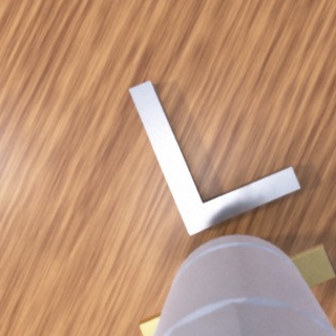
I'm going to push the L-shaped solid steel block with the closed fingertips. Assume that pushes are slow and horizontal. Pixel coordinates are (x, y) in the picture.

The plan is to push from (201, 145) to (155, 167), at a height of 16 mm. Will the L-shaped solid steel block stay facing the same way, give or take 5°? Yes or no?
No
